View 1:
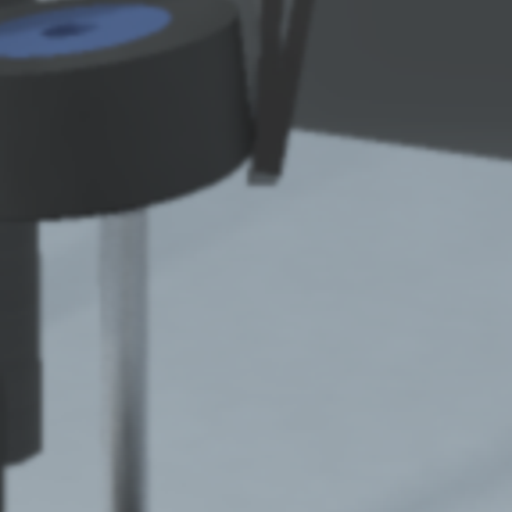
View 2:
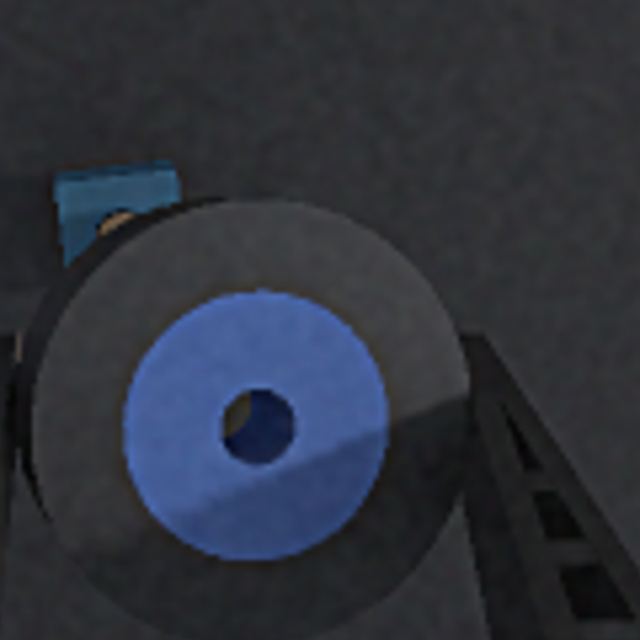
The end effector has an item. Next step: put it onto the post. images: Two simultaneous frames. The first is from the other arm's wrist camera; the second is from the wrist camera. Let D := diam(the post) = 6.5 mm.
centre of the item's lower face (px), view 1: (90, 170)
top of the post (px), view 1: (123, 210)
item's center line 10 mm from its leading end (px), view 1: (79, 93)
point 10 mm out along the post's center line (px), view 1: (123, 133)
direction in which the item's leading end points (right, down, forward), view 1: [0.12, 0.90, 0.43]
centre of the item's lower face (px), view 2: (217, 403)
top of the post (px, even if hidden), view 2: (172, 426)
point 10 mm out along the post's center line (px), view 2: (178, 448)
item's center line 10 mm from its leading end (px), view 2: (239, 416)
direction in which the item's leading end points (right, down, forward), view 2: [-0.18, -0.11, 0.98]
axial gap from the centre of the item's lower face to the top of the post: 6 mm
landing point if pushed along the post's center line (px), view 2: (212, 391)
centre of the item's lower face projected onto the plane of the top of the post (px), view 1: (90, 217)
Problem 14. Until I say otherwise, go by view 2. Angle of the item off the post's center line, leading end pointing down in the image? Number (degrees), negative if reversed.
5
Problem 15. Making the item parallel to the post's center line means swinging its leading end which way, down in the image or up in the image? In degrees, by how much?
5° up
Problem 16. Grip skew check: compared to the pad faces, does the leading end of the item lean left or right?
left
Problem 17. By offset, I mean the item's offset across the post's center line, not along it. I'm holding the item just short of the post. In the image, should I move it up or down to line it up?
down
